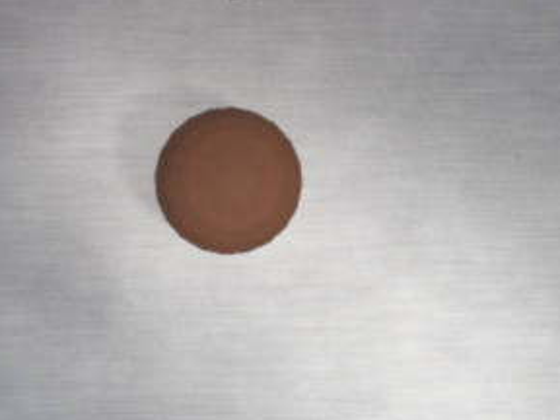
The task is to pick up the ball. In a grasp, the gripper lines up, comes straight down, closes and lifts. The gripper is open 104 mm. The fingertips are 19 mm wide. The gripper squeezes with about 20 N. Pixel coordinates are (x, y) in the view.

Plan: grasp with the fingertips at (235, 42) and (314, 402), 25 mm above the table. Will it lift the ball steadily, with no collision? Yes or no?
Yes
